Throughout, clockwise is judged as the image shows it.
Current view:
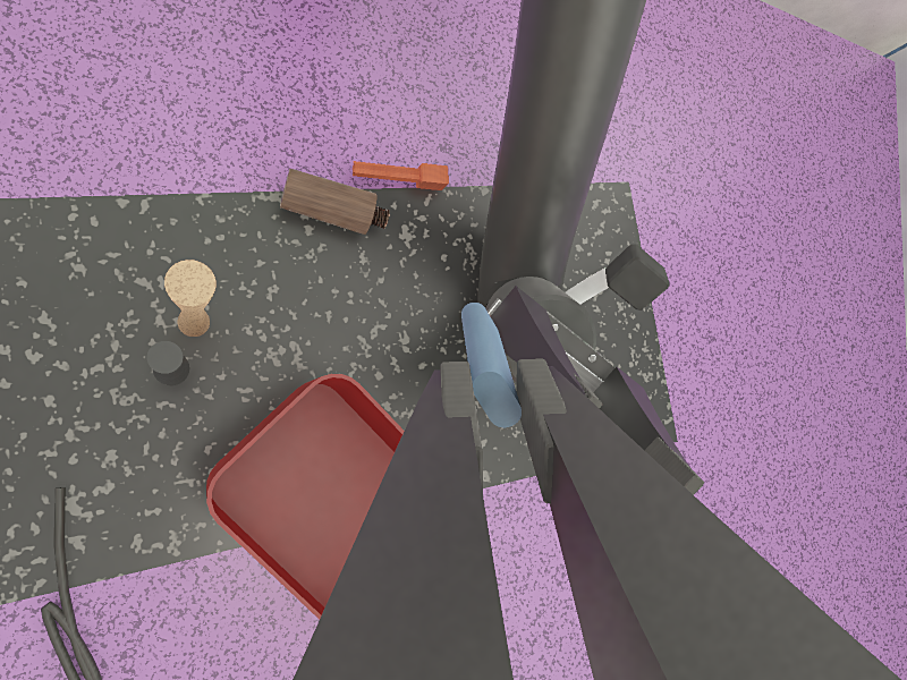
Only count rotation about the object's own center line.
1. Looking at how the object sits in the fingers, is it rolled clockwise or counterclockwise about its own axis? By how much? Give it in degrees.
Counterclockwise, 29°
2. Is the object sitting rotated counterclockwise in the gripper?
Yes
